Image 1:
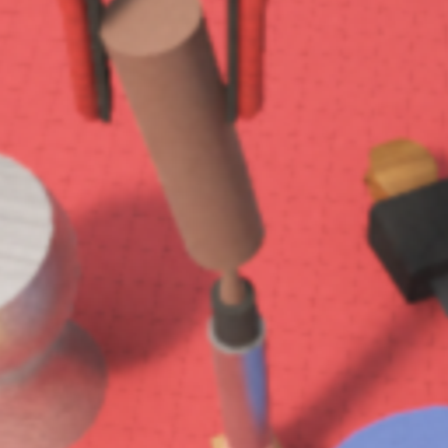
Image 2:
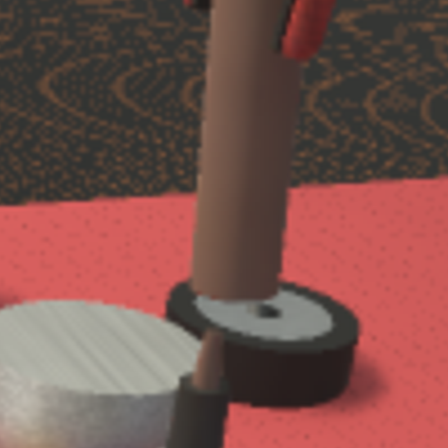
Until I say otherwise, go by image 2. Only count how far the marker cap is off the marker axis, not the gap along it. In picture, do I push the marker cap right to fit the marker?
No

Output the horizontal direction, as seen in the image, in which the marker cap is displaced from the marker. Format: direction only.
right

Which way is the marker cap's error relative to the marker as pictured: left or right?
Right

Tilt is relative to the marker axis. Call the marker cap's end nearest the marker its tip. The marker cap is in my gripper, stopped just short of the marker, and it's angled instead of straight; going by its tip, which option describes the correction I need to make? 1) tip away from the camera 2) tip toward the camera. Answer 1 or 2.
1

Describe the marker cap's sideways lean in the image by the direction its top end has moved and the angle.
Left, 4.8°

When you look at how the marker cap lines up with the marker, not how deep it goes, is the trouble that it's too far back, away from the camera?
Yes

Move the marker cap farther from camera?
No
